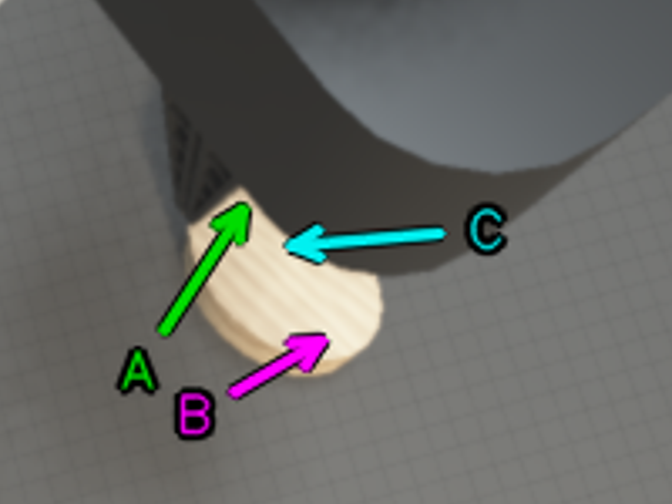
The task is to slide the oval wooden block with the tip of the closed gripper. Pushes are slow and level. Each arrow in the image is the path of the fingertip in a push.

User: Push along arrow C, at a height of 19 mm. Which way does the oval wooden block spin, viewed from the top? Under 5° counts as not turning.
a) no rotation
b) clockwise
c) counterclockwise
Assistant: c
